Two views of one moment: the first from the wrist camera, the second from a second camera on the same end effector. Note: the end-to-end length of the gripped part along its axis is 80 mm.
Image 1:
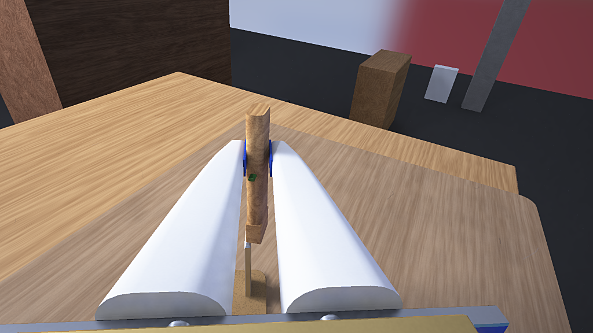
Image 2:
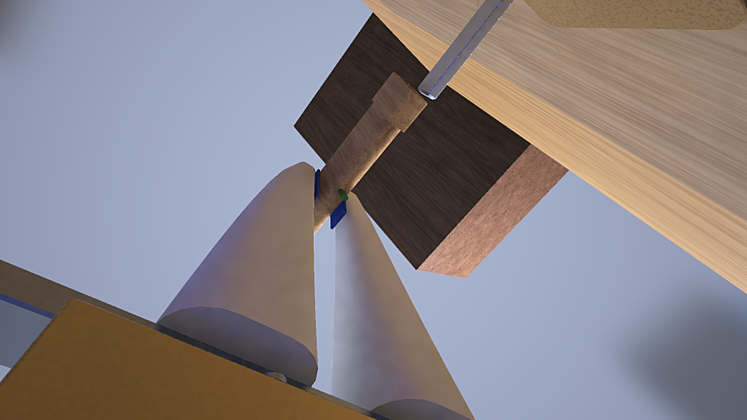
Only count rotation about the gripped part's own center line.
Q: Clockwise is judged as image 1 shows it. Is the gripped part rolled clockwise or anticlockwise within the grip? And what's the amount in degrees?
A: Clockwise, 13°
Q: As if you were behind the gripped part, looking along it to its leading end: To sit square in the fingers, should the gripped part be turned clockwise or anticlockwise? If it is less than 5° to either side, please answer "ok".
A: Anticlockwise
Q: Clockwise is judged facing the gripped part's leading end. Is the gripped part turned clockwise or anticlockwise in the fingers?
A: Anticlockwise
